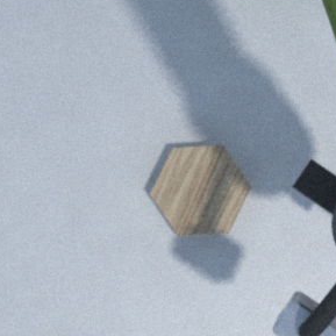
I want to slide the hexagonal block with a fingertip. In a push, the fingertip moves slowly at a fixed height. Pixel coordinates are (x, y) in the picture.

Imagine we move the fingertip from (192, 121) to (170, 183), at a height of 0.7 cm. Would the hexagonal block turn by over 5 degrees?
Yes
